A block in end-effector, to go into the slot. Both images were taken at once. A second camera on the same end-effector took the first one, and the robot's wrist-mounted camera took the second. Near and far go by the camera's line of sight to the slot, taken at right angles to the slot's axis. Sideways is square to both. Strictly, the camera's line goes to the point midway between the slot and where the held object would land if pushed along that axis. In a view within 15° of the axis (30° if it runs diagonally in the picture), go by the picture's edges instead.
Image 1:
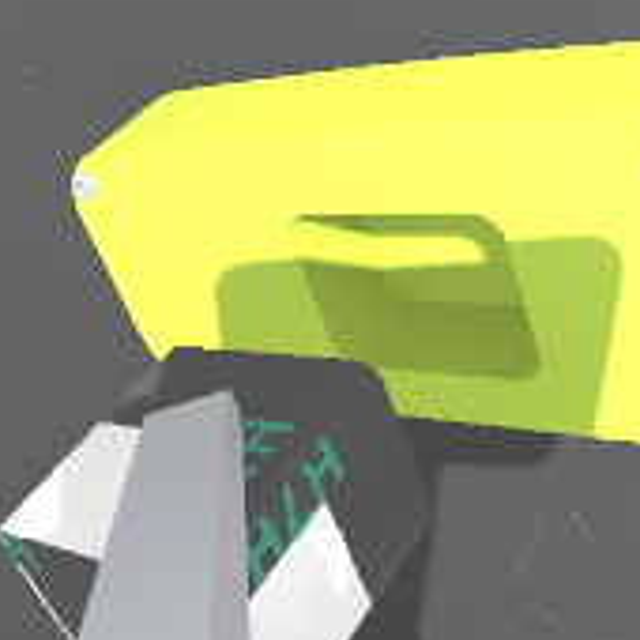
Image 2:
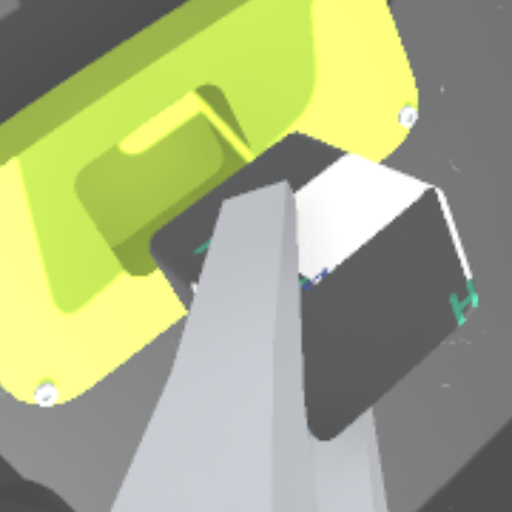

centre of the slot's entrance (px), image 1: [411, 296]
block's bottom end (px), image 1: [297, 431]
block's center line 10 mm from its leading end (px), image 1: [252, 487]
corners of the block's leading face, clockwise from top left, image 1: [163, 343], [377, 360], [437, 522], [235, 485]
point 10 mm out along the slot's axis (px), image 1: [377, 341]
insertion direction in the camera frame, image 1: [0.55, -0.62, 0.56]
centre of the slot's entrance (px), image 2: [173, 182]
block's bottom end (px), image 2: [254, 238]
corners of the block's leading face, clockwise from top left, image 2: [141, 241], [300, 124], [350, 235], [210, 348]
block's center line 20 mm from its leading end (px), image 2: [325, 283]
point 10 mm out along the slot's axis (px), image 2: [197, 197]
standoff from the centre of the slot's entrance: 3.0 cm
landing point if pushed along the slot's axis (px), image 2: [176, 187]
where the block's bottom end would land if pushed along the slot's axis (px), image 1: [409, 289]

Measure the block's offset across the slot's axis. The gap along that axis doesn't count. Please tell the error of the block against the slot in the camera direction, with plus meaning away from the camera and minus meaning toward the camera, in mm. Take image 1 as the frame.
-1 mm

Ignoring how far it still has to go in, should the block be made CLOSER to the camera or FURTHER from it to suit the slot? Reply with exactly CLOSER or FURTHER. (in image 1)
FURTHER

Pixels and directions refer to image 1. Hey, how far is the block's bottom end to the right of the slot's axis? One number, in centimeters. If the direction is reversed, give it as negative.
-0.1

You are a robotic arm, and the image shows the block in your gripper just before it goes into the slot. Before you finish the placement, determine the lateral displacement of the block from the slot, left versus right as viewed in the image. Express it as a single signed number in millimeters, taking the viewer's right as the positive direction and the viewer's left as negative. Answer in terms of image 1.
-1 mm
